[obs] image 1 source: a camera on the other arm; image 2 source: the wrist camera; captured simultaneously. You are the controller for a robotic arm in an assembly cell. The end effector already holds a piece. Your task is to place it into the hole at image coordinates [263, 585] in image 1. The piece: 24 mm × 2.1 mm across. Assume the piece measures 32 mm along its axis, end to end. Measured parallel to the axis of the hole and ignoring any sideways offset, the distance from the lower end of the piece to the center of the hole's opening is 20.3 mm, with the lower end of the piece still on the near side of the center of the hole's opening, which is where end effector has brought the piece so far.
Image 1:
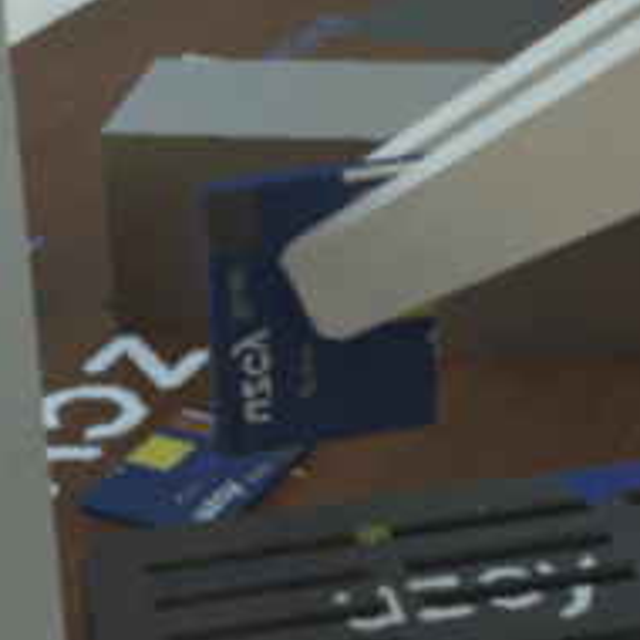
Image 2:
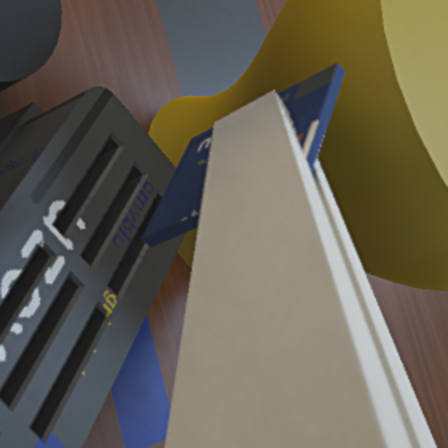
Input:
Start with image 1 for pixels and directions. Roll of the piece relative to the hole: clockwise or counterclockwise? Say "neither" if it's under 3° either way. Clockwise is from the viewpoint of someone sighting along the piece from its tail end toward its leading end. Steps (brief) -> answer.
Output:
Across its leading end, its midline runs from [217, 454] to [432, 421]
Matched to the hole, that would run from [216, 452] to [433, 423]
So it's rolled about 2° counterclockwise
Final answer: neither
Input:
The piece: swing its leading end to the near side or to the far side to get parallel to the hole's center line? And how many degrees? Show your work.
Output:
If it were straight, the piece would be seen about 60° from end-on
It's seen about 57° from end-on
Its tail end leans 60 - 57 = 3° to the near side, so its leading end points to the far side
Final answer: Near side, 3°
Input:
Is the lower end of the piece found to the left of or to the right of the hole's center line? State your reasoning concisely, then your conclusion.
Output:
Leading end at [325, 437], hole at [263, 585]
Gap along the axis ≈ 20.3 mm
Pushed straight in, it lands at [331, 594]
Its miss has a component of 67.8 px right
Scale that way ≈ 8.83 px/mm
Offset = 67.8 / 8.83 = 7.7 mm
Final answer: Right
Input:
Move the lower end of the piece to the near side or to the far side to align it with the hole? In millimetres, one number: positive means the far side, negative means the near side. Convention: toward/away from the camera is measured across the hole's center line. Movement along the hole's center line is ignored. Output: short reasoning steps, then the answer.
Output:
Image 1: leading end at [325, 437], hole at [263, 585]
Image 2: leading end at [171, 190], hole at [116, 212]
Let g be the gap along the axis, d the offset away from image 1's camera, and s the offset to the right in image 1
s ≈ 7.7 mm
In image 1 it looks 15.5 mm out along the axis: 0.83 g + 0.55 d - 0.01 s = 15.5
In image 2 it looks 0.0 mm across the axis (down is positive): 0.95 d + 0.3 s = 0.0
Solving: g = 20.4 mm, d = -2.4 mm
Final answer: 2.4
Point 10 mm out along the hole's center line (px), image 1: [258, 510]
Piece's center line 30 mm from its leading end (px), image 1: [320, 188]
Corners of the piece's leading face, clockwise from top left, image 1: [215, 449], [429, 416], [435, 426], [219, 459]
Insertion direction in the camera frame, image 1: [0.08, 0.89, 0.44]
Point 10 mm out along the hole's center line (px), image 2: [155, 196]
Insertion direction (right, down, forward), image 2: [-0.73, 0.35, 0.58]
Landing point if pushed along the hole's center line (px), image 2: [86, 224]
